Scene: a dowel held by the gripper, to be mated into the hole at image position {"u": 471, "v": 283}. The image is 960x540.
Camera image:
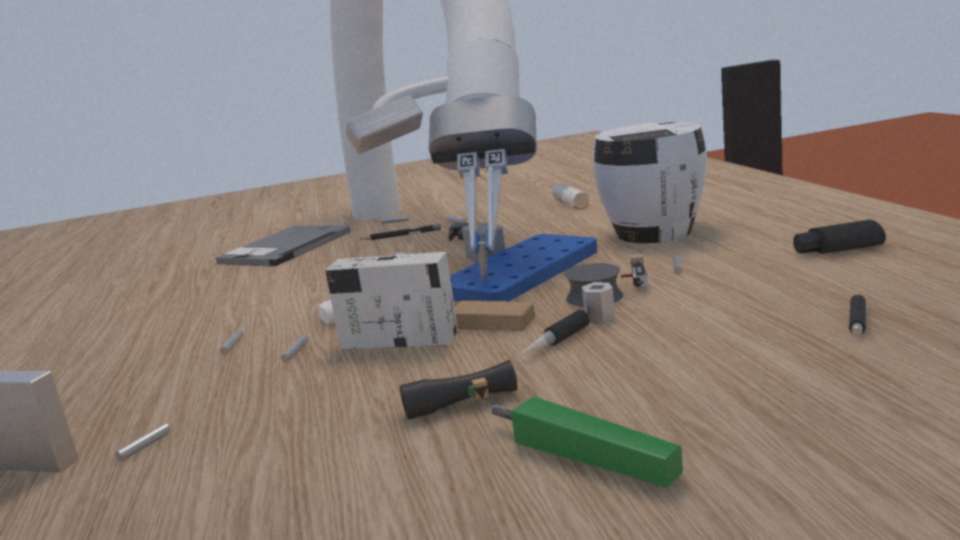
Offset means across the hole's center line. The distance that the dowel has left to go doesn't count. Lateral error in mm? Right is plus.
11.7 mm
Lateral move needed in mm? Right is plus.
-11.7 mm
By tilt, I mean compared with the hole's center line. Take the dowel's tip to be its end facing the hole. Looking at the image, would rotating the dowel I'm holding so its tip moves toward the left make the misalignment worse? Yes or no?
Yes
